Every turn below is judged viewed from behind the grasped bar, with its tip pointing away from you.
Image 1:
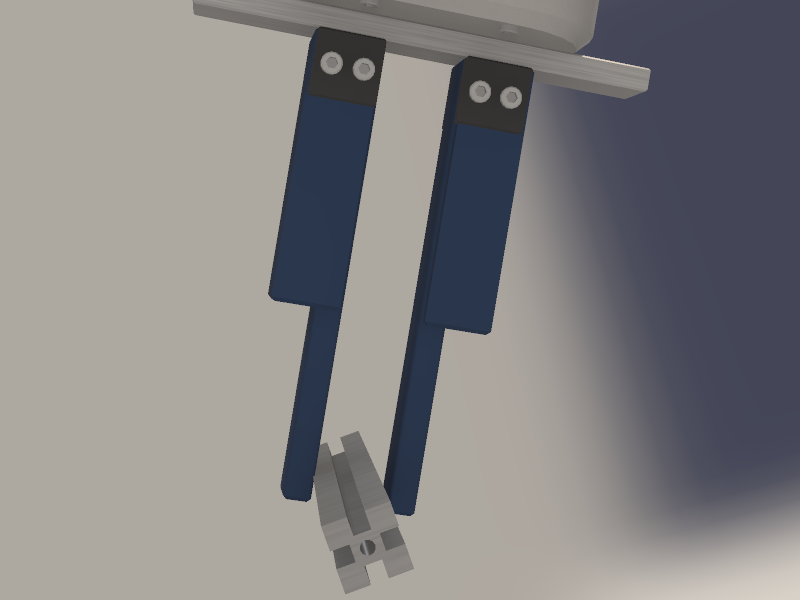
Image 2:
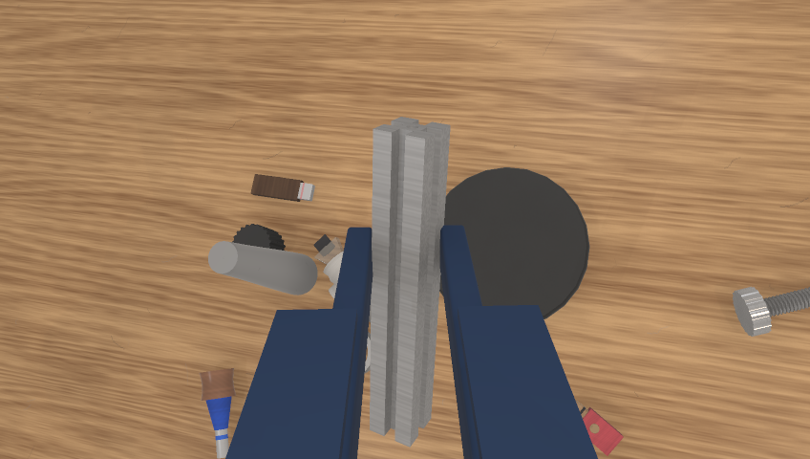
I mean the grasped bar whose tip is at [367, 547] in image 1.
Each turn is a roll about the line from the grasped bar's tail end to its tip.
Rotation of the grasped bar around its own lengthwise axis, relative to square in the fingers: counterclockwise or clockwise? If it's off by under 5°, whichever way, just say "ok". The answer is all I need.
Clockwise
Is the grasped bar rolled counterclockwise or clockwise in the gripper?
Clockwise
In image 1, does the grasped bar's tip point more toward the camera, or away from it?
Toward
